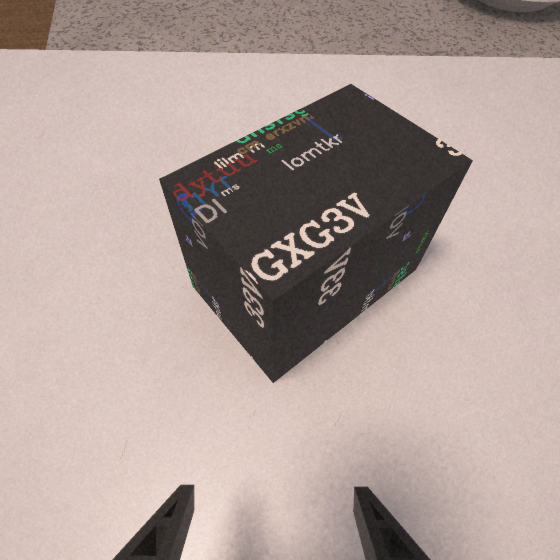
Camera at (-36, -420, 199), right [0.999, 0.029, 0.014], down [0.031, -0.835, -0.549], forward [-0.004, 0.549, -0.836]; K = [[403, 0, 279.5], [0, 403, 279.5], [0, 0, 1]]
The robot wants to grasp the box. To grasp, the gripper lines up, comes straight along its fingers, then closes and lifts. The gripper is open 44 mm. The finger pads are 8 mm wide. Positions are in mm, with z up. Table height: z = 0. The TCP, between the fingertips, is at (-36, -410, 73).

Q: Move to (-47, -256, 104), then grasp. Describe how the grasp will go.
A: The fingers miss it, and close on air.
